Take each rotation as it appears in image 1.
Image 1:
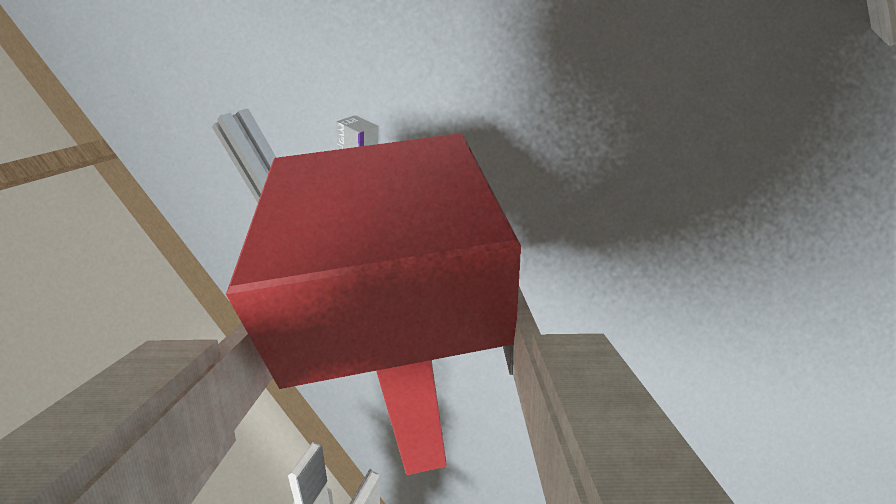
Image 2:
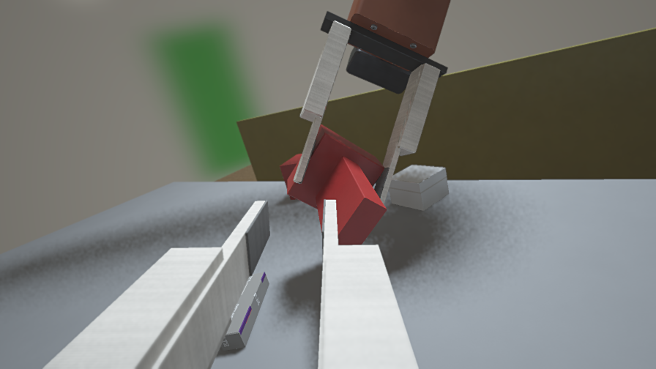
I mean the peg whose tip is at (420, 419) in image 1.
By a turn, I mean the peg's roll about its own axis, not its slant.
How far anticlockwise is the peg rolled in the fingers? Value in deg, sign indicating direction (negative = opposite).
+10

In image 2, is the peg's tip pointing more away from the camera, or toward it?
toward
